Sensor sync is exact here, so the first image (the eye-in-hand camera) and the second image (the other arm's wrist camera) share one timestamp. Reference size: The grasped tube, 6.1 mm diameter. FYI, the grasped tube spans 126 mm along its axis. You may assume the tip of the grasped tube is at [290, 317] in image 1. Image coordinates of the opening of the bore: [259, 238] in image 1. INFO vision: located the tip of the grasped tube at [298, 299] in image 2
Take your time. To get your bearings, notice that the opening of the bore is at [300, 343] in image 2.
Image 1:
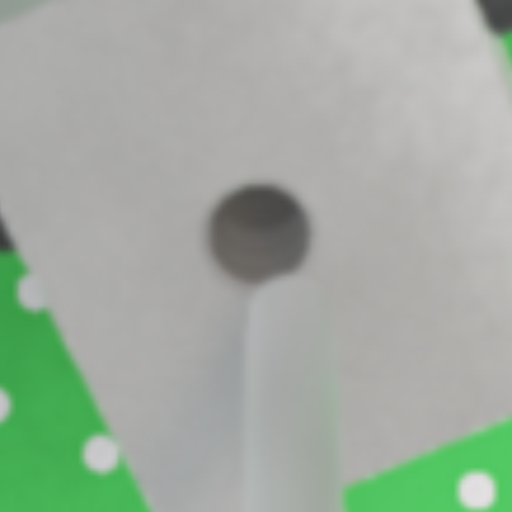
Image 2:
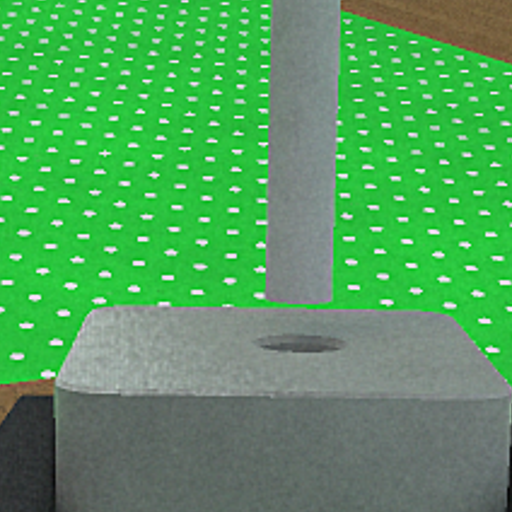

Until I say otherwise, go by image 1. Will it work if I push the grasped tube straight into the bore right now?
No. Move the grasped tube 2 mm left and 5 mm towards the camera. Then guide it straight in.
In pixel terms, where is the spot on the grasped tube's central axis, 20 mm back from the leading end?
[293, 427]
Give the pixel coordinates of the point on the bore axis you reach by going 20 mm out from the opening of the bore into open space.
[259, 342]
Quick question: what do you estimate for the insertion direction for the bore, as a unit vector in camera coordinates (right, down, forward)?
[-0.01, -0.54, 0.84]
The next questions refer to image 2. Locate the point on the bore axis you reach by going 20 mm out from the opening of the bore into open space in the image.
[307, 112]
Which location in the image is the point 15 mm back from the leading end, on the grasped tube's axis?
[302, 131]
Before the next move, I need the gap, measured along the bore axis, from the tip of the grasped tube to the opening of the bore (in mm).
3
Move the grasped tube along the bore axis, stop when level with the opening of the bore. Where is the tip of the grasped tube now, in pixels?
[297, 333]
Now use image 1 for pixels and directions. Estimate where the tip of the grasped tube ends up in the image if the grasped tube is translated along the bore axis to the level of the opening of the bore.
[290, 301]
